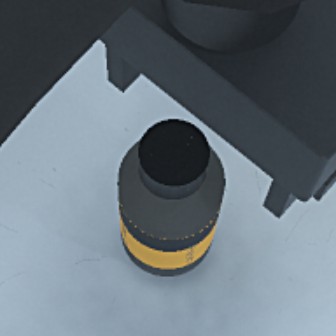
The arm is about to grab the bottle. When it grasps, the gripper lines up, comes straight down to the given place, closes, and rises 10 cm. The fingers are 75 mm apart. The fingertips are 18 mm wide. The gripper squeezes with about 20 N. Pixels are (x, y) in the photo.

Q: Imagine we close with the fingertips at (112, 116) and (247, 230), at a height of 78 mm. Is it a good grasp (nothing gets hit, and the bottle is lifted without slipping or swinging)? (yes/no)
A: yes
